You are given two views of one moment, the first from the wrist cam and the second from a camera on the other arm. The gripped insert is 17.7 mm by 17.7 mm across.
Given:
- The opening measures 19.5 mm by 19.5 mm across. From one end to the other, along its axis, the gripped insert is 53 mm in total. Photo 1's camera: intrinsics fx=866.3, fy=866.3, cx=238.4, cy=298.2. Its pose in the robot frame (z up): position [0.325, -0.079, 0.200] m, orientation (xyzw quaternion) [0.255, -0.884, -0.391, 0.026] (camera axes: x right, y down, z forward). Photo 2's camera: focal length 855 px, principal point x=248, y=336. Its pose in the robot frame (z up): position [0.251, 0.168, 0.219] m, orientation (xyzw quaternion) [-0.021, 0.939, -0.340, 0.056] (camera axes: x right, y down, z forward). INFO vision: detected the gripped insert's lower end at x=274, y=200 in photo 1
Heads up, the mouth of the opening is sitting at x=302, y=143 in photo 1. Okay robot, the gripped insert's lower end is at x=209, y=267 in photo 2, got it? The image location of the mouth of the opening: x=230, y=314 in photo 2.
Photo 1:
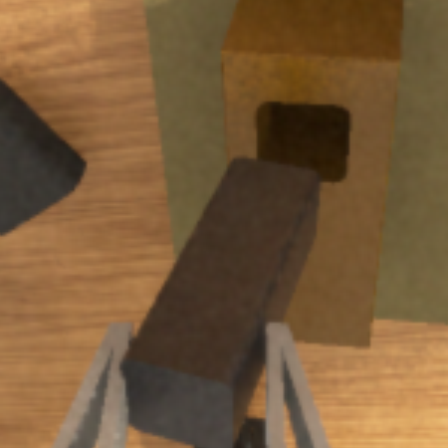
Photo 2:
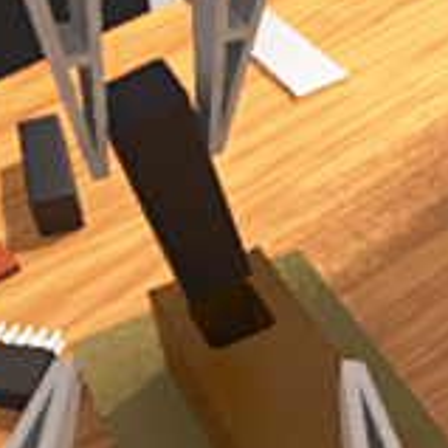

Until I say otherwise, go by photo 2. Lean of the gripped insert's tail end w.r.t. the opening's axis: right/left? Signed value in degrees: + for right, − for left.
-9
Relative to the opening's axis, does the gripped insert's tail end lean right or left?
Left
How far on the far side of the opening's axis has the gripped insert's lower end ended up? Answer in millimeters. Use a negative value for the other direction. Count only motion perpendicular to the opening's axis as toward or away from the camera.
-1.0
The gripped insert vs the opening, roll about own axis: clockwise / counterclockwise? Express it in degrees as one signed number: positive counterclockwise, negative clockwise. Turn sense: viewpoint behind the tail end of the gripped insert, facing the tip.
-2
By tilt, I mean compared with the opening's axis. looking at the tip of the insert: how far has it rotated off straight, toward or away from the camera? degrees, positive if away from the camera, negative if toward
+2°
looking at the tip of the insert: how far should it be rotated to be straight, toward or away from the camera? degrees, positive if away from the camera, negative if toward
-2°
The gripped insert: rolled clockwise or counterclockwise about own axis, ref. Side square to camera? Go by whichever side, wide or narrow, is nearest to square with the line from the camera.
Counterclockwise
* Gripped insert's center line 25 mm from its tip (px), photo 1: x=234, y=285
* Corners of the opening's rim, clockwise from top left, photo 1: x=255, y=100, x=351, y=106, x=346, y=183, x=257, y=177
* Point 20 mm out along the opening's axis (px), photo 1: x=291, y=203
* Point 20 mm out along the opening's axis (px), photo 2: x=222, y=261
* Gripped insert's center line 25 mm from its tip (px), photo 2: x=179, y=196
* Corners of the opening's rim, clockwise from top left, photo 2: x=183, y=304, x=247, y=277, x=279, y=324, x=212, y=353
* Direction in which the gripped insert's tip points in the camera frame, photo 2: [0.24, 0.58, 0.78]
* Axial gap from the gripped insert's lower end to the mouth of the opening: 19.4 mm
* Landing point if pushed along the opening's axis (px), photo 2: x=218, y=319
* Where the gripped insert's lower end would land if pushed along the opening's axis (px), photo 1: x=285, y=142
